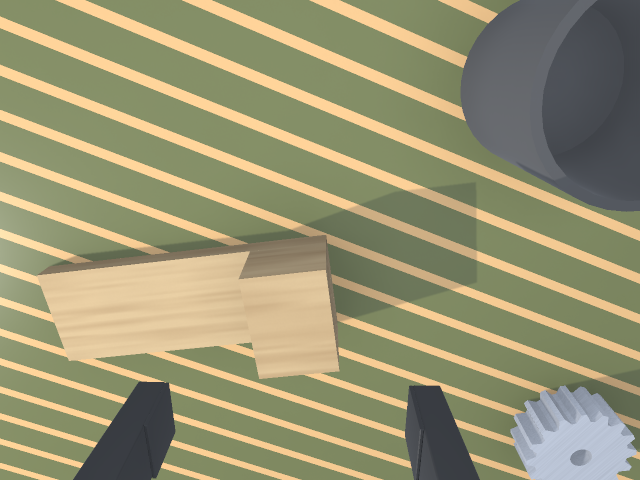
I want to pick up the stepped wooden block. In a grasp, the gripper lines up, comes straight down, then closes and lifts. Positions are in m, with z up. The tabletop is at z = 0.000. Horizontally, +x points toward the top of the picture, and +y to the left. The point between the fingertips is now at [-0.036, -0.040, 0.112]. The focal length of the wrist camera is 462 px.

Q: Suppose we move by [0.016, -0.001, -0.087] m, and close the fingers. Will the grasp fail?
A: Yes.
